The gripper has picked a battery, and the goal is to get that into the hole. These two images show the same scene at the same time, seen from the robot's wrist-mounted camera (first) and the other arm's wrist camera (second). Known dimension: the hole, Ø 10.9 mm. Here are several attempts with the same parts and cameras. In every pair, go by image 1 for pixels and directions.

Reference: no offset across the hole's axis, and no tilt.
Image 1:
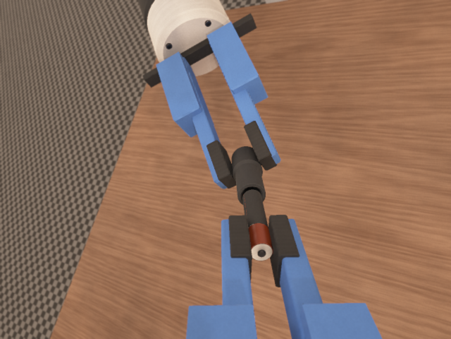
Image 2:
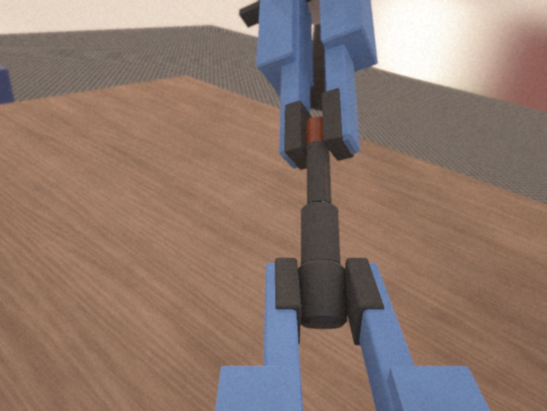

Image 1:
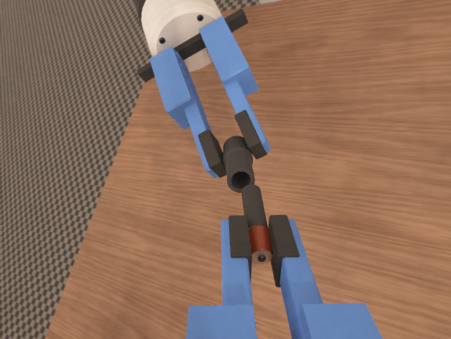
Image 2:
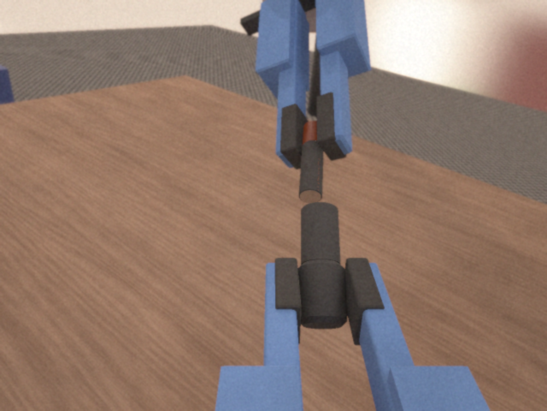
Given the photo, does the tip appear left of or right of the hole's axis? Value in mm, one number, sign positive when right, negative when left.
+4.5
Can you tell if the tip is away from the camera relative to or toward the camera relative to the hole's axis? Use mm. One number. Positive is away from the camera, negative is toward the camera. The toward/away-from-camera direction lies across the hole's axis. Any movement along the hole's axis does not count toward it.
+2.7
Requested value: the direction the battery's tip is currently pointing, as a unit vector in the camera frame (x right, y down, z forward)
[-0.05, -0.60, 0.80]

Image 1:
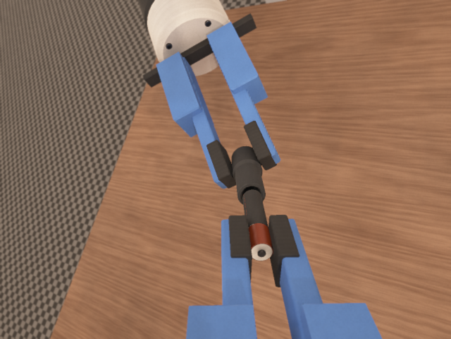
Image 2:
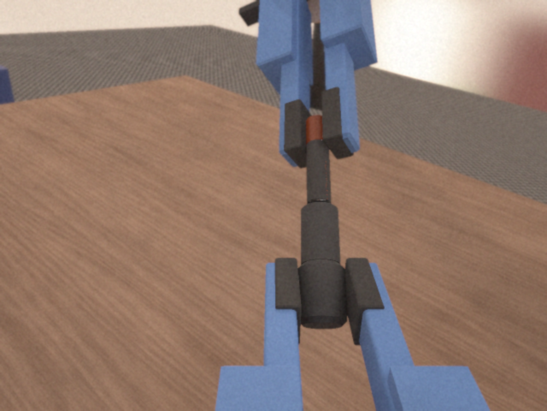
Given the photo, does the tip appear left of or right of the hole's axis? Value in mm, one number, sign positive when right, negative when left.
+0.1
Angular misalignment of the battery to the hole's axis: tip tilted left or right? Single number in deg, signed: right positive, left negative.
0
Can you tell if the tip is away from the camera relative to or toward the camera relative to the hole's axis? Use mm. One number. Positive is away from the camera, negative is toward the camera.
-0.2
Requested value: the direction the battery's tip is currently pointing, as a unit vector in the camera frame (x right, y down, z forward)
[-0.02, -0.47, 0.88]

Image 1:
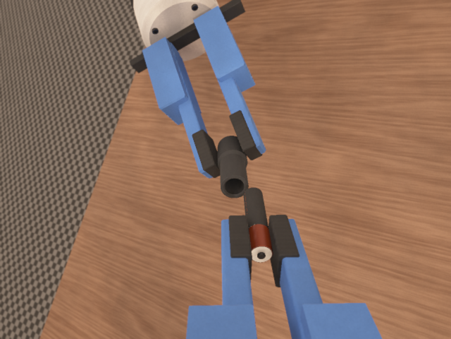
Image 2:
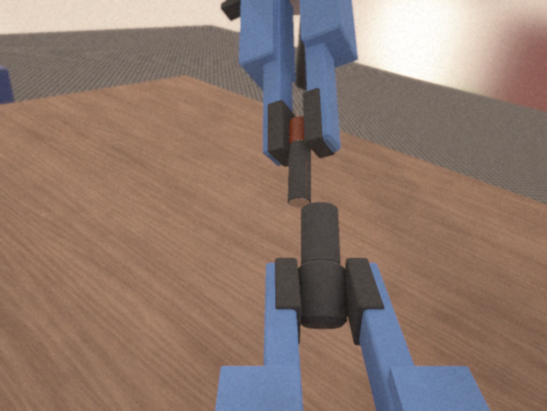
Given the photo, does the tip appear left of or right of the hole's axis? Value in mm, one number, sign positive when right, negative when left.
+9.6
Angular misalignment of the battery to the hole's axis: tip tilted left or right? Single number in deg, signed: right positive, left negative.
+1
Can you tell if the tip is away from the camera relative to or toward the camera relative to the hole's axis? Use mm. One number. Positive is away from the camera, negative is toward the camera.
+2.4
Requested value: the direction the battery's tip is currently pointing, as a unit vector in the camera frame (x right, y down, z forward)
[-0.01, -0.52, 0.85]

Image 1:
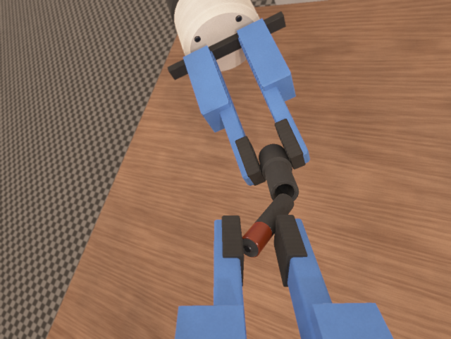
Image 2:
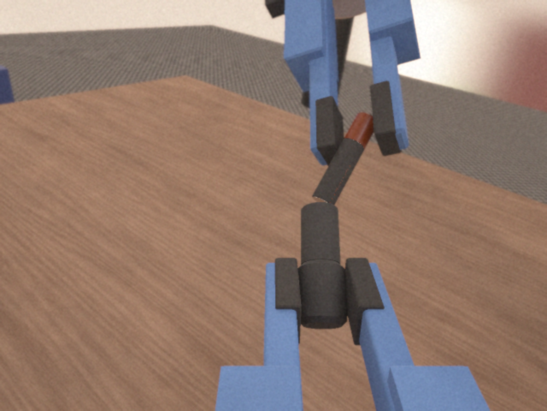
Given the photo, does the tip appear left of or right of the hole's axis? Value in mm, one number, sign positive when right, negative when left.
-1.3
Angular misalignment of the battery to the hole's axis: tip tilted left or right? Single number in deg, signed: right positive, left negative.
+29
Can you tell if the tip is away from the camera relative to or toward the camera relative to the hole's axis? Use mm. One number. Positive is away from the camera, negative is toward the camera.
+2.3
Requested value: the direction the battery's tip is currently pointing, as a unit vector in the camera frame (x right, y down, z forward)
[0.50, -0.38, 0.78]

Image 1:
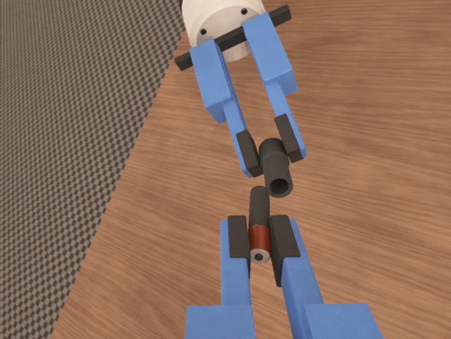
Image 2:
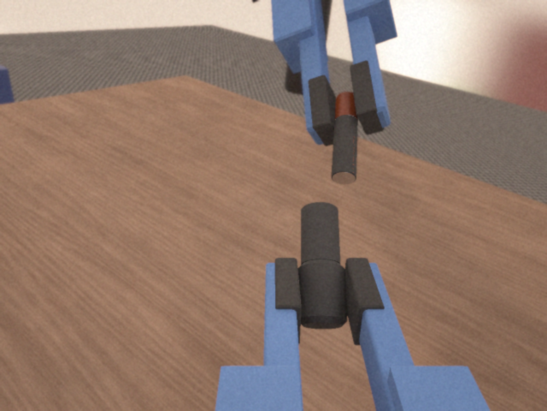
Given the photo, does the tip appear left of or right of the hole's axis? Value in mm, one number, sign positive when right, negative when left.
-11.2
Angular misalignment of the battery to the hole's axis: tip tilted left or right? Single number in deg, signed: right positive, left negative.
+5
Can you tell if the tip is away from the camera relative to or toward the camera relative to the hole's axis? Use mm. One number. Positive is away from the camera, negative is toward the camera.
-5.8
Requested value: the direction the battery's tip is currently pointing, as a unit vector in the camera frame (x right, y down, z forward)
[0.10, -0.57, 0.81]
